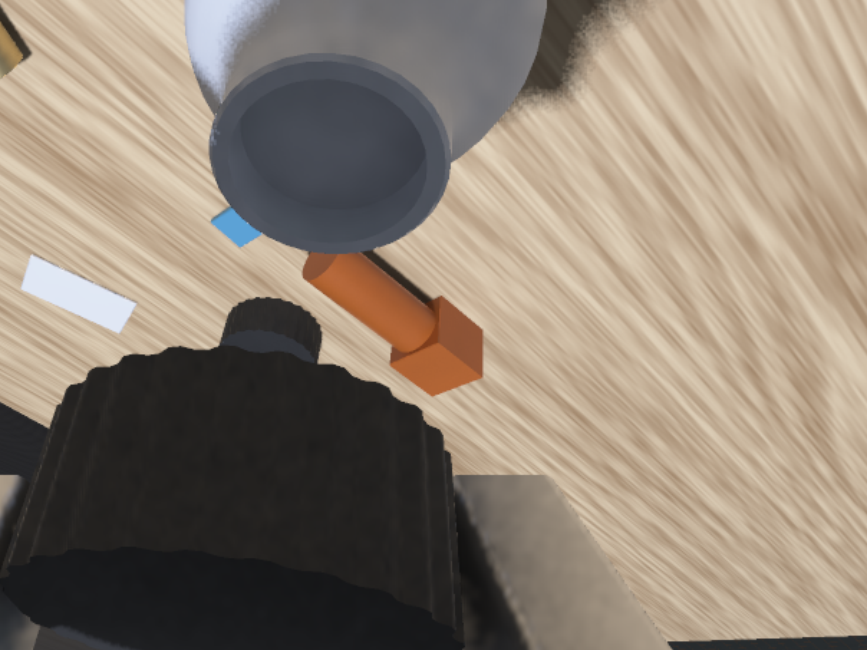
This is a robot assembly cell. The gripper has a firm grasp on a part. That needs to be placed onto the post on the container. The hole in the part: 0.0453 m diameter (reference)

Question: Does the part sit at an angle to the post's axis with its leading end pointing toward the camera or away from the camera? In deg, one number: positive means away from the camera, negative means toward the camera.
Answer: 0

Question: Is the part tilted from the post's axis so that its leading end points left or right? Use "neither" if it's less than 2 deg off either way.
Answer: left

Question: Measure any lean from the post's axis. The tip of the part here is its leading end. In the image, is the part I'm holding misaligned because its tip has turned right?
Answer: No

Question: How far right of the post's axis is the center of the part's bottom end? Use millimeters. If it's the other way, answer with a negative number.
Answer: -1.5

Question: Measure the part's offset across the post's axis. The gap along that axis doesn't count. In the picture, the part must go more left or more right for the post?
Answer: More right

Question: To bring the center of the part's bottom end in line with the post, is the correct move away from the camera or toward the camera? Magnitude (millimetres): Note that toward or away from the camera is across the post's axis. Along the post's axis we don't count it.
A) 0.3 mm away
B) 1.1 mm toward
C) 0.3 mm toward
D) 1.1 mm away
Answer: D

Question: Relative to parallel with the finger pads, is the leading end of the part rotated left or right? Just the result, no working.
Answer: right
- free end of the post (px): [324, 170]
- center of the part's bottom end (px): [247, 463]
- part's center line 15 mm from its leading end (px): [232, 581]
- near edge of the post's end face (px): [349, 63]
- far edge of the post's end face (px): [305, 250]
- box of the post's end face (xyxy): [212, 62, 445, 253]
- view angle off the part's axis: 63 deg
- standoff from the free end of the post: 61.4 mm
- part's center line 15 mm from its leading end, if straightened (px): [220, 579]
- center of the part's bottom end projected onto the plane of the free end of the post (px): [317, 163]
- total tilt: 5 deg
